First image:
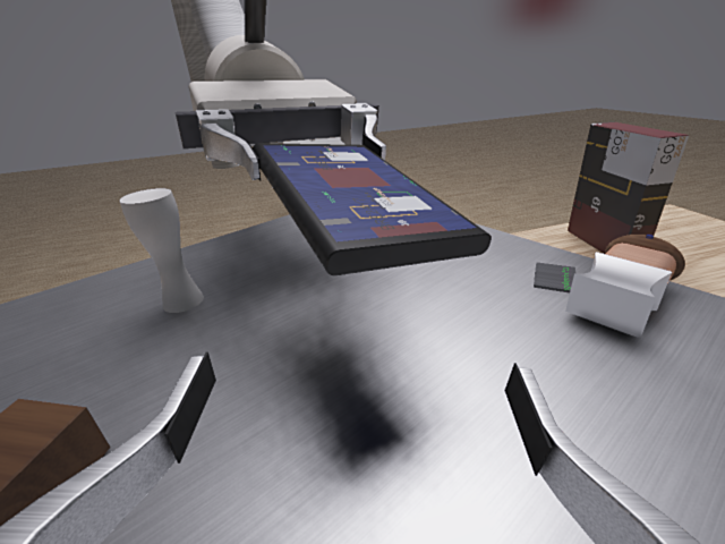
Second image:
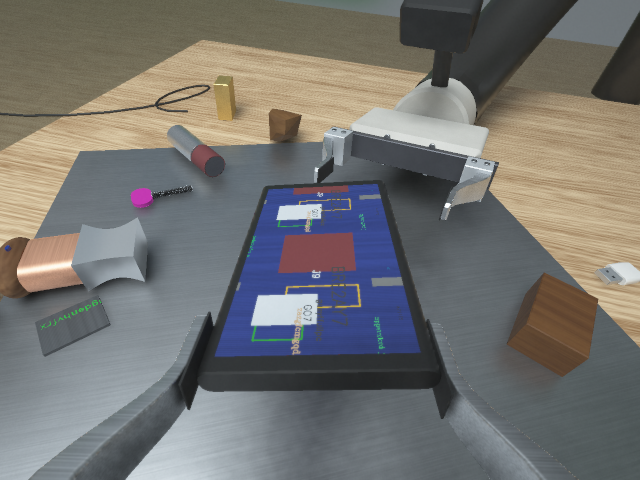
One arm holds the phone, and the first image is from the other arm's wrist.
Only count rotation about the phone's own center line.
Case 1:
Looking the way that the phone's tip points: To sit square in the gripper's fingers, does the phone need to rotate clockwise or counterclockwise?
clockwise
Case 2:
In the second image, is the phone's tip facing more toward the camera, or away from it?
away
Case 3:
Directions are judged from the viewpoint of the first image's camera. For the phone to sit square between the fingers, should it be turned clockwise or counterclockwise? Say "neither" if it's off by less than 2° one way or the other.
counterclockwise
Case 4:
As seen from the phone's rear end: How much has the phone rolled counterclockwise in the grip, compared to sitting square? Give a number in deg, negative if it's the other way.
5
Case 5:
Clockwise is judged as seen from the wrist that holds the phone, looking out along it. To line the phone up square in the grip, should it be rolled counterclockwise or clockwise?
clockwise
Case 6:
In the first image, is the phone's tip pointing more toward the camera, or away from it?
toward
